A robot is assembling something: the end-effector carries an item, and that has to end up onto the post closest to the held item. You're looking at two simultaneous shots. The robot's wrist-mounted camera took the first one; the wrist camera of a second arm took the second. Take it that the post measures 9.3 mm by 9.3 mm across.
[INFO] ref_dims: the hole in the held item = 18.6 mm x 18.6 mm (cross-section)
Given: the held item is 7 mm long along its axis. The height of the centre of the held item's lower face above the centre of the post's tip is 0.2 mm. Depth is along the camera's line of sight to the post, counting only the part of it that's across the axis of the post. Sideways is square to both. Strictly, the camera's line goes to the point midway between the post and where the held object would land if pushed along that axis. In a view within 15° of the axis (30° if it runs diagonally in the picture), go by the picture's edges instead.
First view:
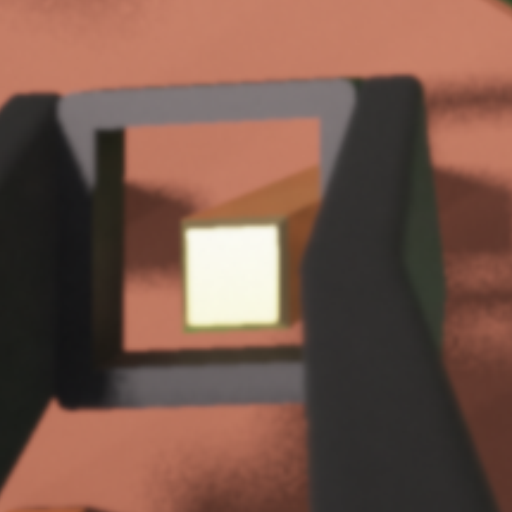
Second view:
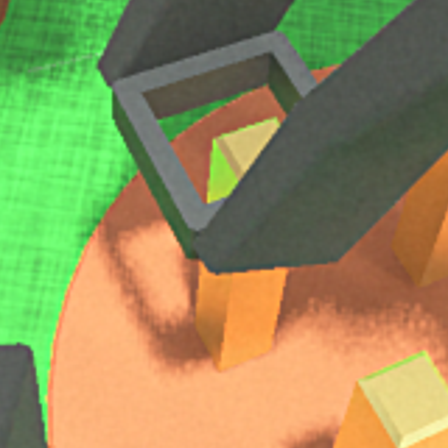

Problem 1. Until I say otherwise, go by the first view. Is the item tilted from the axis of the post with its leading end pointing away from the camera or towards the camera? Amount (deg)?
0°
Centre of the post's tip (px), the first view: (232,275)
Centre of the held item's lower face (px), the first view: (232,230)
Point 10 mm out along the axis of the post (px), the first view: (194,298)
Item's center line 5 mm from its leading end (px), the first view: (214,239)
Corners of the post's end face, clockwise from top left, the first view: (188,231), (275,227), (276,320), (189,324)
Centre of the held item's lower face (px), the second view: (235,156)
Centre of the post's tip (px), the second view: (261,149)
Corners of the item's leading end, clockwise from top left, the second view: (109,116), (275,63), (365,197), (188,264)
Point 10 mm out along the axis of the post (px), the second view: (268,100)
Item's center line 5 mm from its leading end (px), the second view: (238,133)
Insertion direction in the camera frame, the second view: [-0.09, 0.64, 0.76]
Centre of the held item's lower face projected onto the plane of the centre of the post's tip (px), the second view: (235,157)
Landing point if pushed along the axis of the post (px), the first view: (233,230)
